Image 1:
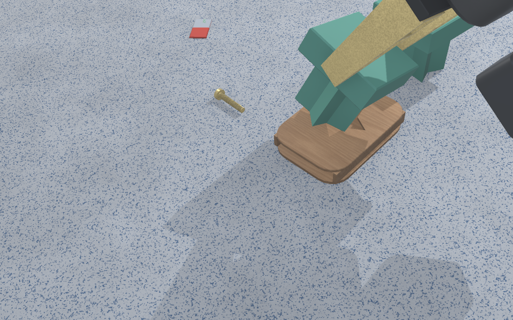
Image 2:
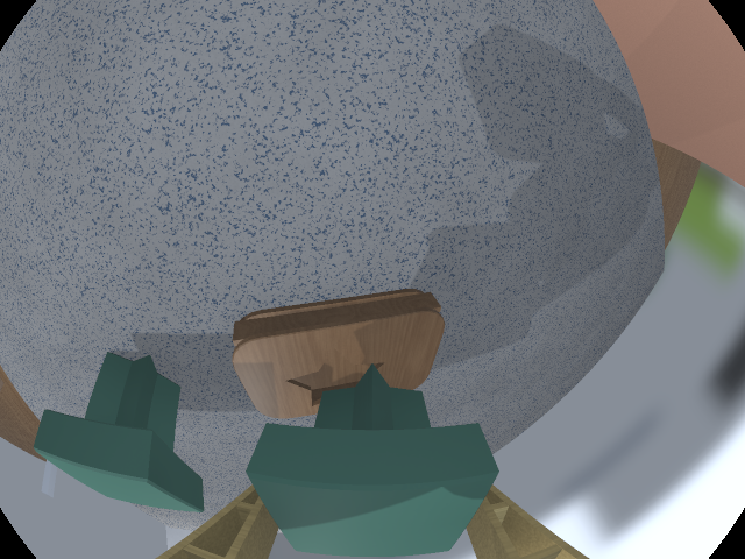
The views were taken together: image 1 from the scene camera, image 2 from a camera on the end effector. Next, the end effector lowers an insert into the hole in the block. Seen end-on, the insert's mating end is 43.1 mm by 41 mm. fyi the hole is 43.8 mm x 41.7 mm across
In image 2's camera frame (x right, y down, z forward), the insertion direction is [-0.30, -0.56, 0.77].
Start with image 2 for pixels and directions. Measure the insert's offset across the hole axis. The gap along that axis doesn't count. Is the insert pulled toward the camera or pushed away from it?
pushed
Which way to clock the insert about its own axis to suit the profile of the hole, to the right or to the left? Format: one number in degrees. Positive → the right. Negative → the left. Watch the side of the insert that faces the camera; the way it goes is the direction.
0.0
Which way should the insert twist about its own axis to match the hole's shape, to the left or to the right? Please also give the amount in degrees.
0.0°
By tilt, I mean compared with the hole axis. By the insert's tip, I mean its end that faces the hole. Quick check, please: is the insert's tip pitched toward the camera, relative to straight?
No
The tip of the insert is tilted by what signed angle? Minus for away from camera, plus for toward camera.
-22.8°
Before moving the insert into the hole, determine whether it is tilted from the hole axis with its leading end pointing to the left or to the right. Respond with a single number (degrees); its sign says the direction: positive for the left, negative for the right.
-13.9
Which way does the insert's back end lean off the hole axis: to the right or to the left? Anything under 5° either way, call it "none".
Left
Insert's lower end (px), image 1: (321, 111)
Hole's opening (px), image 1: (340, 116)
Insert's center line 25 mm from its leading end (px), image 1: (338, 87)
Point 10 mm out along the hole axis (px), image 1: (340, 106)
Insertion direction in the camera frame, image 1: [0.07, 0.67, 0.74]
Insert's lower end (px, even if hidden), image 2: (372, 402)
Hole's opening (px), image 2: (337, 381)
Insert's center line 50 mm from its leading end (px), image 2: (372, 500)
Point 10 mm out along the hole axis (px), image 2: (342, 400)
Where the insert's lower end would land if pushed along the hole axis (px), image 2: (365, 383)
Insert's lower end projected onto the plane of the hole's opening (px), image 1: (321, 121)
